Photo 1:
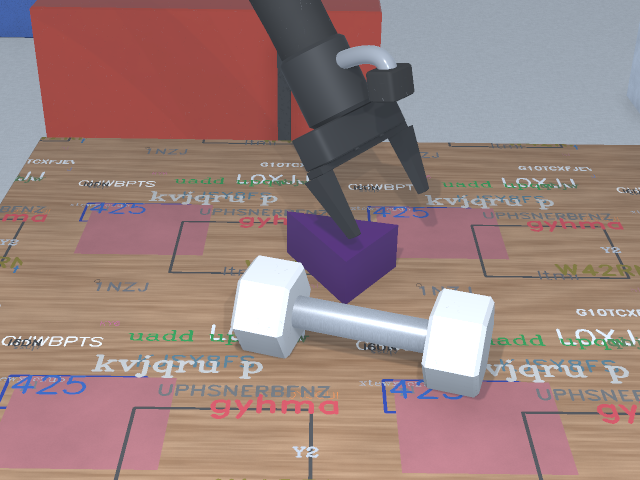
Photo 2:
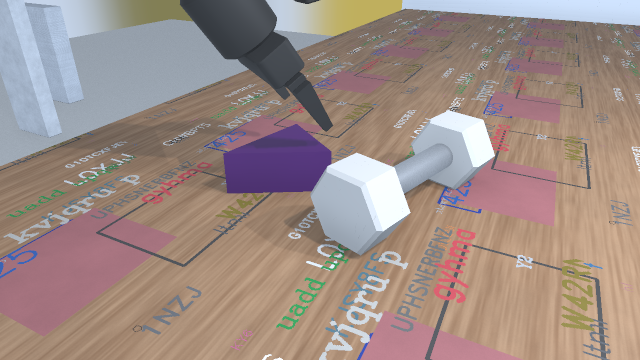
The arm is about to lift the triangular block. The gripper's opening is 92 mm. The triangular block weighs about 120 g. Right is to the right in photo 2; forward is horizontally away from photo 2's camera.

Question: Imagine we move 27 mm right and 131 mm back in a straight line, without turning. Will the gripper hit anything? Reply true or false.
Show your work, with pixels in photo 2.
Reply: Path of the gripper's tip: [305, 111] to [338, 173]
Height above the table: 59 mm to 59 mm
After 61 mm, a finger hits the dumbbell at [343, 161].
Answer: true
